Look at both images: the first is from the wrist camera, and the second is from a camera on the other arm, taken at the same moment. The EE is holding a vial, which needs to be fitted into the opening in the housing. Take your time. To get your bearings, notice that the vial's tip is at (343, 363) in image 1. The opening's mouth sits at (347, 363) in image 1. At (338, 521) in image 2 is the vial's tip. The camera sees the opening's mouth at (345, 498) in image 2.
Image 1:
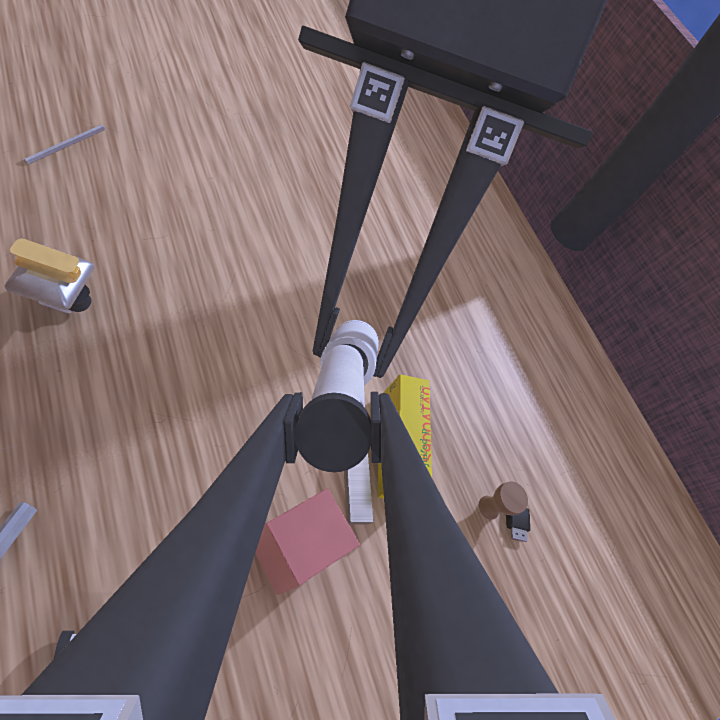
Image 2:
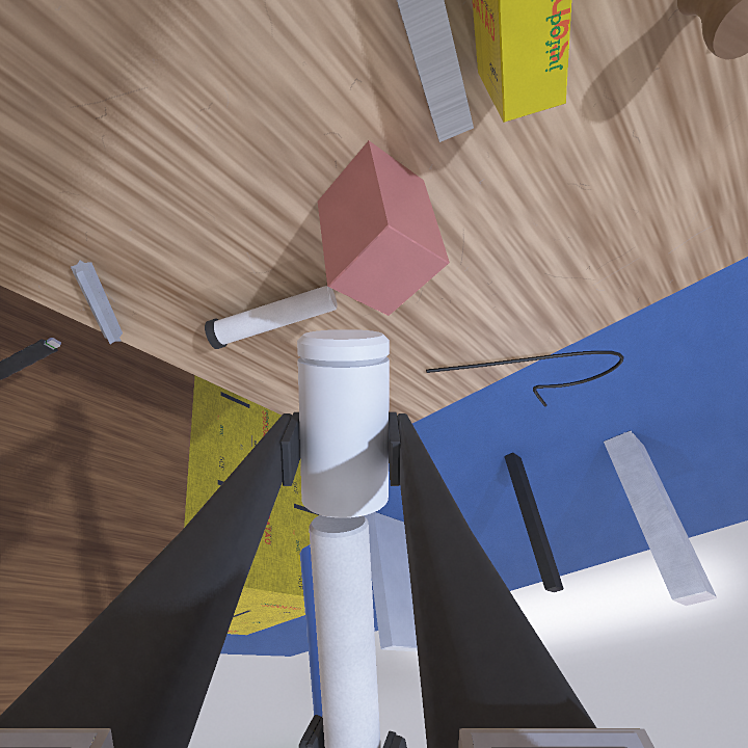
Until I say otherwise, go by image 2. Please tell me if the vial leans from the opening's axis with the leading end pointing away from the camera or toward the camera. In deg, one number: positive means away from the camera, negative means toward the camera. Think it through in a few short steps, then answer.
Leading end at (338, 521)
50 mm back along its center line: (348, 679)
If it were straight, that would be at (340, 674)
The difference has a component of 6.5 px toward the camera
At about 2.5 px/mm, that's 6.5 / 2.5 = 2.6 mm
Its rear end leans asin(2.6 / 50) = 3° that way, so its leading end points away from the camera
So: 3
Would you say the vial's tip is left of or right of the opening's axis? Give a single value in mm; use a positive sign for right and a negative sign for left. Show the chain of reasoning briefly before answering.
Leading end at (338, 521), opening at (345, 498)
Gap along the axis ≈ 6.3 mm
Pushed straight in, it lands at (338, 500)
Its miss has a component of 6.9 px left
Scale that way ≈ 3.54 px/mm
Offset = 6.9 / 3.54 = 1.9 mm
So: -1.9
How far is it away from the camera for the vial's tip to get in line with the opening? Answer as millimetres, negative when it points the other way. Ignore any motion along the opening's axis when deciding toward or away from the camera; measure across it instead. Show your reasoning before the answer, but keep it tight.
Image 2: leading end at (338, 521), opening at (345, 498)
Image 1: leading end at (343, 363), opening at (347, 363)
Let g be the gap along the axis, d the offset away from image 2's camera, and s the offset to the right in image 2
s ≈ -2.0 mm
In image 2 it looks 6.1 mm out along the axis: 0.91 g - 0.41 d = 6.1
In image 1 it looks 0.6 mm out along the axis: 0.26 g + 0.96 d + 0.07 s = 0.6
Solving: g = 6.3 mm, d = -0.9 mm
So: 0.9
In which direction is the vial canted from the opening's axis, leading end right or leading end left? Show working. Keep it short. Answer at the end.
Leading end at (338, 521)
50 mm back along its center line: (348, 679)
If it were straight, that would be at (340, 674)
The difference has a component of 8.0 px right
At about 3.34 px/mm, that's 8.0 / 3.34 = 2.4 mm
Its rear end leans asin(2.4 / 50) = 3° that way, so its leading end points left
So: Left
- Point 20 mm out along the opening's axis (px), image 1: (343, 375)
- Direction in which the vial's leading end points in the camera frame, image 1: [0.00, -0.21, 0.98]
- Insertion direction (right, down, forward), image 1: [0.06, -0.23, 0.97]
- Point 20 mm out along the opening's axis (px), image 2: (345, 563)
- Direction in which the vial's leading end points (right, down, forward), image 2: [-0.05, -0.99, -0.15]
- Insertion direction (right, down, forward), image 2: [0.00, -0.98, -0.20]
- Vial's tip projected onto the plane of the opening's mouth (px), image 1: (344, 360)
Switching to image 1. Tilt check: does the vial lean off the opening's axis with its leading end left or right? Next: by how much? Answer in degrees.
4 degrees left
